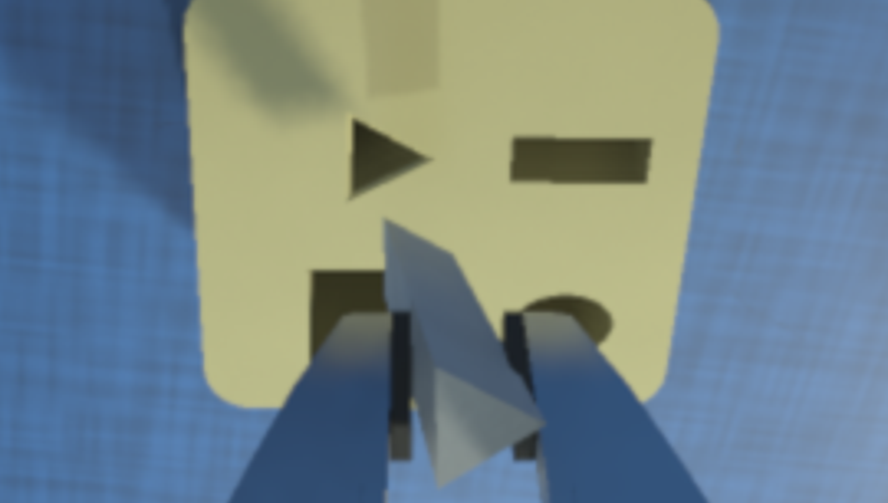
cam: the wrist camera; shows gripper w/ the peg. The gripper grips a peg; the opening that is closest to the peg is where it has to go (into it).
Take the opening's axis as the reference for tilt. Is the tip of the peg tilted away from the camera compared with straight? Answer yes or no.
yes
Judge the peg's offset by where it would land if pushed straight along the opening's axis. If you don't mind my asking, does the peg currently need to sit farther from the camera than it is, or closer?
closer
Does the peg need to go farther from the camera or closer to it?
Closer to the camera, by 8.9 mm.
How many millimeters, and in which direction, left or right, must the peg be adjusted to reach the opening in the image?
4.1 mm, left
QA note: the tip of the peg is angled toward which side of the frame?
Left
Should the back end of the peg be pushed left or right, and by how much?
Left, 3°
